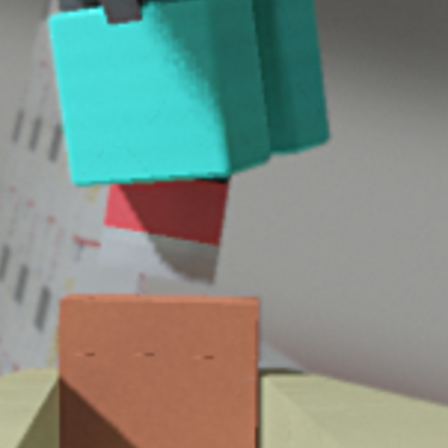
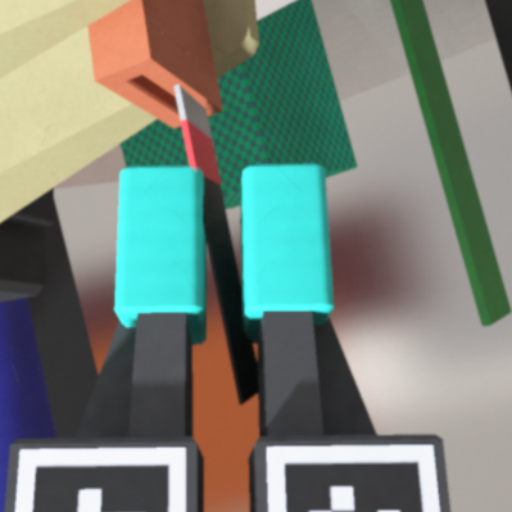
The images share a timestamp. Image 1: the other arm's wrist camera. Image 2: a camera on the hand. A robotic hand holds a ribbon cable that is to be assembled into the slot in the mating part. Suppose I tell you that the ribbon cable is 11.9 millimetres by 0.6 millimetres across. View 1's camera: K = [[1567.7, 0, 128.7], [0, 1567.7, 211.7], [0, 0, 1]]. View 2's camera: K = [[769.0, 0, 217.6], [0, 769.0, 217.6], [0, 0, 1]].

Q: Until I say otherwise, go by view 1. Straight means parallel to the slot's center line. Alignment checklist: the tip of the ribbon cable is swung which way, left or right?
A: left
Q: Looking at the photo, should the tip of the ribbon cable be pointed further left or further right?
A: It should be pointed further right.
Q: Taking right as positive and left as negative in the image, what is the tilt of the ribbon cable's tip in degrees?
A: -8°
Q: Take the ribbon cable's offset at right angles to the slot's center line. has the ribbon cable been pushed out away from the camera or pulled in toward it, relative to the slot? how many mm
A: pushed out away from the camera, 4.0 mm
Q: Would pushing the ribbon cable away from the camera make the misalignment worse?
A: Yes
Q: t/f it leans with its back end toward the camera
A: true
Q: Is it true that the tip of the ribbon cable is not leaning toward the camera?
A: Yes
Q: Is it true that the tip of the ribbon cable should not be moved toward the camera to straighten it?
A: No
